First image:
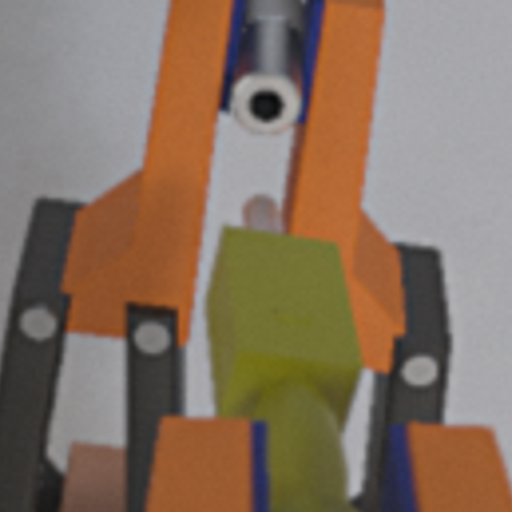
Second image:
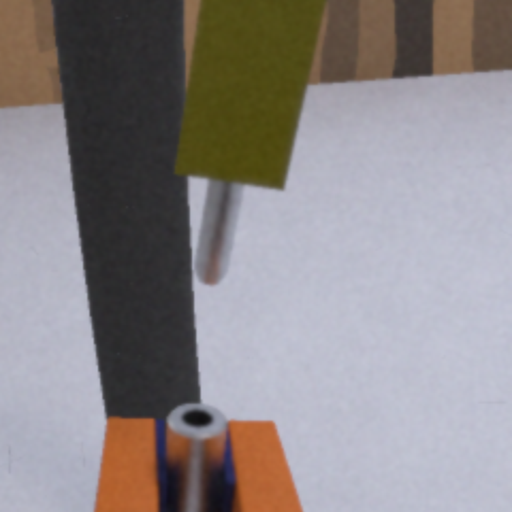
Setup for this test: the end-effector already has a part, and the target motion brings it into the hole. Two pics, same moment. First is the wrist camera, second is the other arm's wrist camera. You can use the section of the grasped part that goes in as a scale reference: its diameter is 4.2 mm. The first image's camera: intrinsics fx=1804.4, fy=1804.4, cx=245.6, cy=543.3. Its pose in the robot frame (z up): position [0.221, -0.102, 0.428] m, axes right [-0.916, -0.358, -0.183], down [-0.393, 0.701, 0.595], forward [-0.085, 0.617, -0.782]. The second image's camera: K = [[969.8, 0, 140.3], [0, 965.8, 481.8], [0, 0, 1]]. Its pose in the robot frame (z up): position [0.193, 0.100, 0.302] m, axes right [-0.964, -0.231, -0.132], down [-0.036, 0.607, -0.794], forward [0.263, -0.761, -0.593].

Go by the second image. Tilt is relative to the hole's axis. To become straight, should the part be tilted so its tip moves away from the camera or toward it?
It should be tilted so its tip moves away from the camera.
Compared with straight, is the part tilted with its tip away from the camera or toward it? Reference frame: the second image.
It's tilted with its tip toward the camera.
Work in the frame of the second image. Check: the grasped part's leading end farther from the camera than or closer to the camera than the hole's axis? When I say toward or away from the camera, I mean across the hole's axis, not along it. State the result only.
Closer
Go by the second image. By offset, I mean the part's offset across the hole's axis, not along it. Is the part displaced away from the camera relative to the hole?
No
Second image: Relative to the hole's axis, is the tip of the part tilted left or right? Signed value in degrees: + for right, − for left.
-6
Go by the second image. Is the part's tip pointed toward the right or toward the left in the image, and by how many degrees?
Toward the left, 6°
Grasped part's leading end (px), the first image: (260, 205)
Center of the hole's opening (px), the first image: (266, 105)
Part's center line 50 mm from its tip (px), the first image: (302, 486)
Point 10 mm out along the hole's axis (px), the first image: (264, 146)
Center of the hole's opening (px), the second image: (197, 418)
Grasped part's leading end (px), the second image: (208, 280)
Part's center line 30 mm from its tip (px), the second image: (257, 17)
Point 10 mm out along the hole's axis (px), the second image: (202, 355)
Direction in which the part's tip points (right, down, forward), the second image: [-0.13, 0.79, 0.61]
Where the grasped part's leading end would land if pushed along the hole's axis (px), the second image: (198, 422)
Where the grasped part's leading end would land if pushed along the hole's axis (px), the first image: (265, 113)
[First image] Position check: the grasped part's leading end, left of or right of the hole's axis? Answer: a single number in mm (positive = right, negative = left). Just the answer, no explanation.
-0.1
